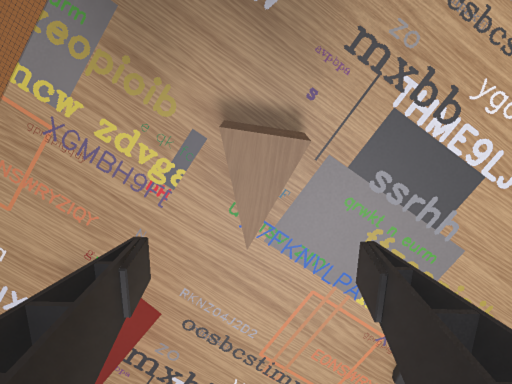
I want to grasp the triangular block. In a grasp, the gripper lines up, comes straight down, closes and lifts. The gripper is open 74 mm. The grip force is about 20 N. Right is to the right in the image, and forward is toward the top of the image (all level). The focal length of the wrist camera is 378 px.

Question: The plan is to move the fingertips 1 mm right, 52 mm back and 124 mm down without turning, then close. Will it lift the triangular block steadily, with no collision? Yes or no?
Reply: Yes

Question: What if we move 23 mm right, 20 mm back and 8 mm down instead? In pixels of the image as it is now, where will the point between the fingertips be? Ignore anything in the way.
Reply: (313, 298)

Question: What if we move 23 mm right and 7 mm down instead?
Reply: (315, 252)

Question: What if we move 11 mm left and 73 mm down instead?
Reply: (234, 197)

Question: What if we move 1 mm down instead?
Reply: (253, 258)
